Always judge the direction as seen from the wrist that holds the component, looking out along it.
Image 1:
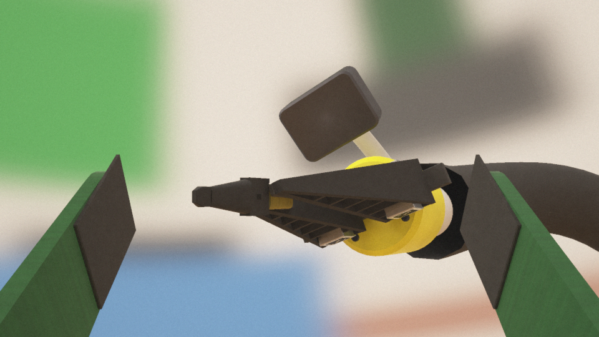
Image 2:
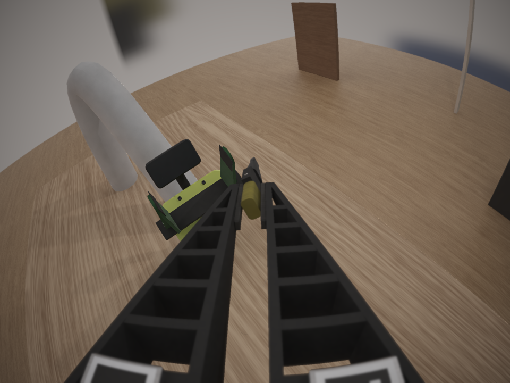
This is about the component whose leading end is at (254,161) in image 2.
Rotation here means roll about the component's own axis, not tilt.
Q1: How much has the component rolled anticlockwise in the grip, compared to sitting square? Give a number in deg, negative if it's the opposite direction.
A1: 22.4
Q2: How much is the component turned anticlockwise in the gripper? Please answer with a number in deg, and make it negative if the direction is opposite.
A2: 22.4
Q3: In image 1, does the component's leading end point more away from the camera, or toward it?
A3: Toward
